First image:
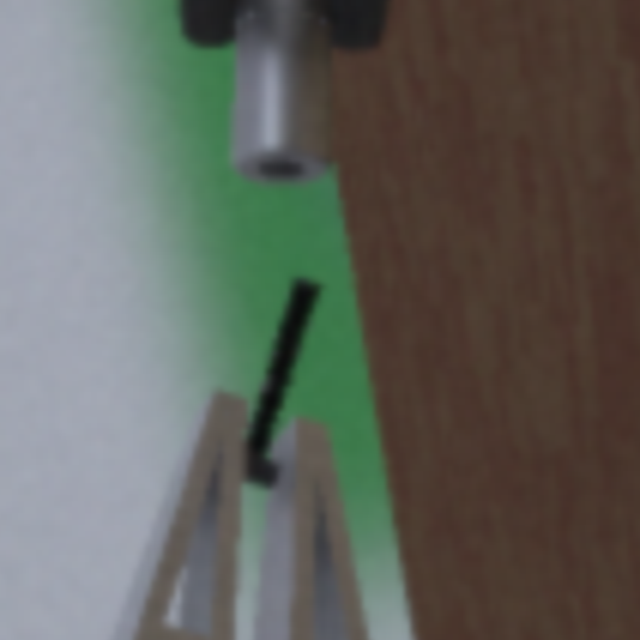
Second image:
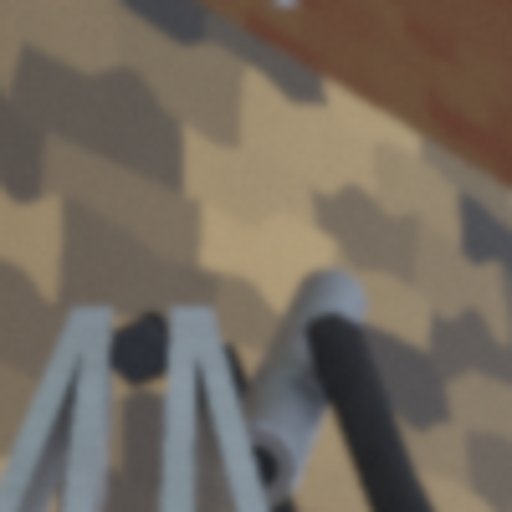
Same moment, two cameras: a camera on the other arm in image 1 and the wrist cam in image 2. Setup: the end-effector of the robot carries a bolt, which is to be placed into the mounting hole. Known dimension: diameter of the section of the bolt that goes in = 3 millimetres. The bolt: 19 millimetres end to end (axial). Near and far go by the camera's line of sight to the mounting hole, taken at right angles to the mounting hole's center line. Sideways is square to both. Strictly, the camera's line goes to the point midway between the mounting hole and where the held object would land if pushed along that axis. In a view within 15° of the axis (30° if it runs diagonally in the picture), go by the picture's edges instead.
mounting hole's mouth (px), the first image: (281, 170)
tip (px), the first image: (307, 281)
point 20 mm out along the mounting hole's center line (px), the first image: (278, 407)
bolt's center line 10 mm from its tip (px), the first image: (275, 387)
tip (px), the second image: (151, 327)
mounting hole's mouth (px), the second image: (256, 466)
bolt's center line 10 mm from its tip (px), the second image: (145, 341)
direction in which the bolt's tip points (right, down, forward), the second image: [-0.01, 0.14, 0.99]
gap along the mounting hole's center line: 4.5 mm
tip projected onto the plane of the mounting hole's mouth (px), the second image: (164, 309)
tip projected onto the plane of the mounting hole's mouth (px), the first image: (308, 234)
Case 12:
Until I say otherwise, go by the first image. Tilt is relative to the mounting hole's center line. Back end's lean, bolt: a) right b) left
b
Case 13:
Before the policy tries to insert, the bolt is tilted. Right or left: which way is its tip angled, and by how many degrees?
Right, 17 degrees
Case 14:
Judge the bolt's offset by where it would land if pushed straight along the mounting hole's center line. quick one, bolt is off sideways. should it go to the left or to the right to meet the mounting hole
to the left
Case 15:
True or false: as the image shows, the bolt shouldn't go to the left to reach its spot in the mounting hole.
False
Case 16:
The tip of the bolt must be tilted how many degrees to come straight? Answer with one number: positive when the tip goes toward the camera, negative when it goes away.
-10°
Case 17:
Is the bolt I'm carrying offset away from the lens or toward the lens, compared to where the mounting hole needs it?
It's offset away from the lens.
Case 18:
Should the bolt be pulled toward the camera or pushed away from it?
pulled
